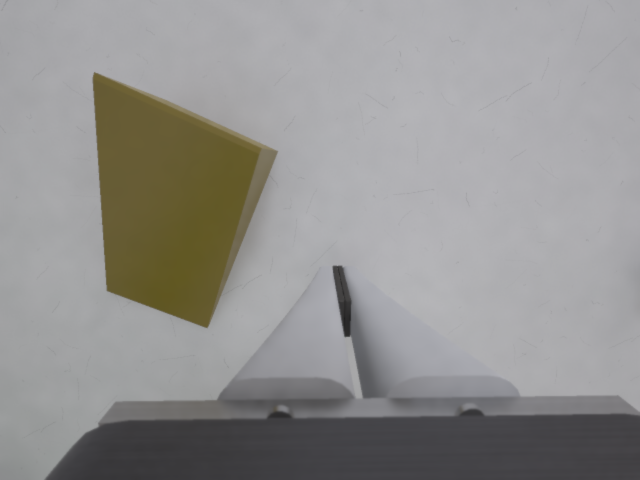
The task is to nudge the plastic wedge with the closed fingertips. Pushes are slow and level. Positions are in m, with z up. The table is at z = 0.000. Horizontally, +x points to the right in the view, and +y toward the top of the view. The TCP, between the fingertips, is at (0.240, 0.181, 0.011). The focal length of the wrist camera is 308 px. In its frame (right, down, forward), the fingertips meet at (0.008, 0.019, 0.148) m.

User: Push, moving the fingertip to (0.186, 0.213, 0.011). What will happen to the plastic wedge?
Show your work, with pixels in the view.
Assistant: The push goes from (337, 280) to (216, 214).
In the view, it goes mostly left.
The center of mass is at (185, 201). Projected to the push's height, it's at (190, 199).
The push's line passes through the center of mass.
Pushing left, through the center of mass, slides it with almost no turn.
Answer: It slides along with almost no turn.
